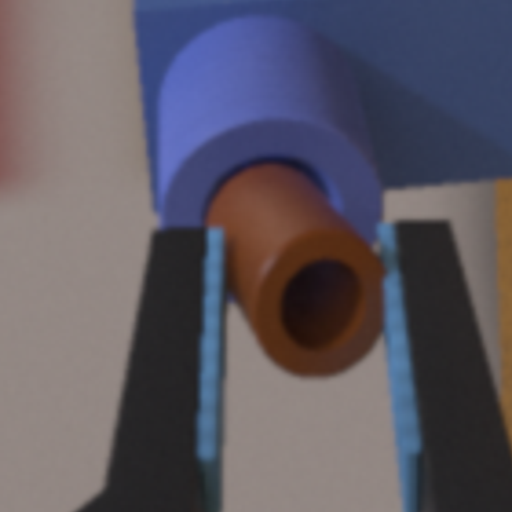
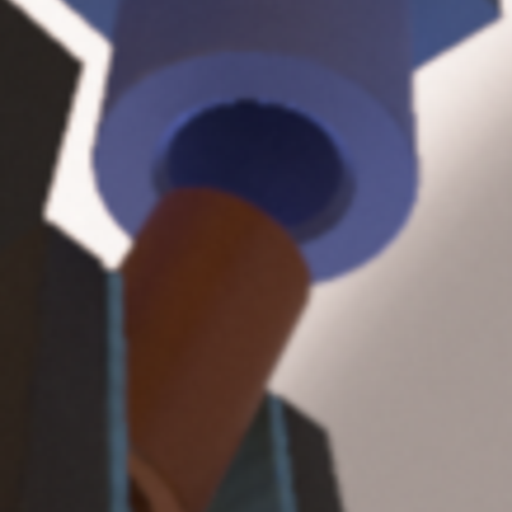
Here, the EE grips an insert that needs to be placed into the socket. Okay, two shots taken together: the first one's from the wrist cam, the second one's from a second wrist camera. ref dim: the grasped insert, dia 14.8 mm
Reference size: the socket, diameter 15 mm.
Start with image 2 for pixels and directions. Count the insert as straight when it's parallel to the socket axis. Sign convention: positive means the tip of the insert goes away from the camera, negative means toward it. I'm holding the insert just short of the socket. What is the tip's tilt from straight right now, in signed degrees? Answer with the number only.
-4.7

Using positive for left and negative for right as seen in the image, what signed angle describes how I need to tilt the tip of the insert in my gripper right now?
20.8°

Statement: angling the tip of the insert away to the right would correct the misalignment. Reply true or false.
false

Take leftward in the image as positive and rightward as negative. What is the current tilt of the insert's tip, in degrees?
-20.8°

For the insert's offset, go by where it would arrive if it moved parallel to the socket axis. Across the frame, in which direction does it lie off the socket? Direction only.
left

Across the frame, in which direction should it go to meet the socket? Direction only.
right

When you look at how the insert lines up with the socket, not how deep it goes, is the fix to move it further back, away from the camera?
No

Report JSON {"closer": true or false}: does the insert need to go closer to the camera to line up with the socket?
{"closer": true}
